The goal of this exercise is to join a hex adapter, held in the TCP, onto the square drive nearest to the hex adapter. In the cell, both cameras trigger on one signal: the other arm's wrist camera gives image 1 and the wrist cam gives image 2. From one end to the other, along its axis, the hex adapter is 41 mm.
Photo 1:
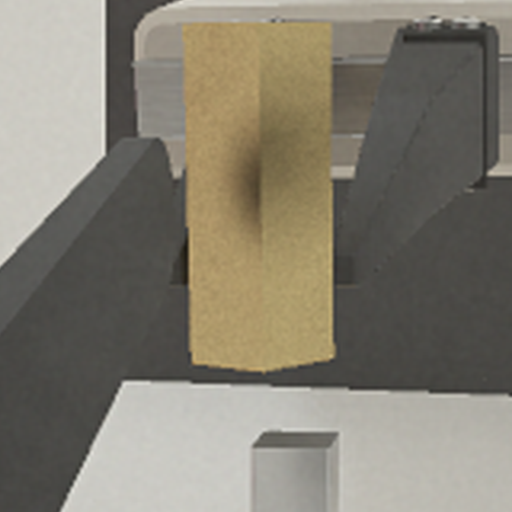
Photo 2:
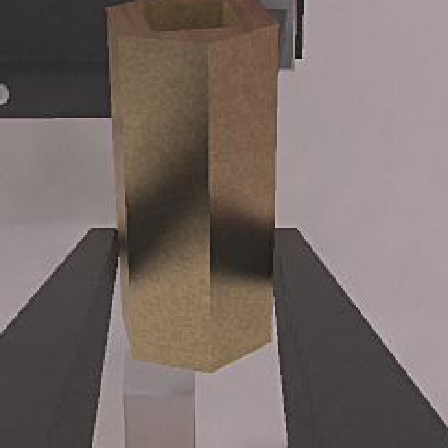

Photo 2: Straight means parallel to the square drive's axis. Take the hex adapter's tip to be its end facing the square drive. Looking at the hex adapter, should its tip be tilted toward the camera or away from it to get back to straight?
away

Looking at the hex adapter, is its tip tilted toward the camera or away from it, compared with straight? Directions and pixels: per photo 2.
toward

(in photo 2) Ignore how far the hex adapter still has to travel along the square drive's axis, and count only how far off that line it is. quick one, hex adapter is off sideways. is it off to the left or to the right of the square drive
to the right

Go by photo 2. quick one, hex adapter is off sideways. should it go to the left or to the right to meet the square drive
to the left

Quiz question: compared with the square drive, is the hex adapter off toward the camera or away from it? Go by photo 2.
Toward it

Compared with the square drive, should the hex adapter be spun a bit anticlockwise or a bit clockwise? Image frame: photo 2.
clockwise

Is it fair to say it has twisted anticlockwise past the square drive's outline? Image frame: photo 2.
Yes
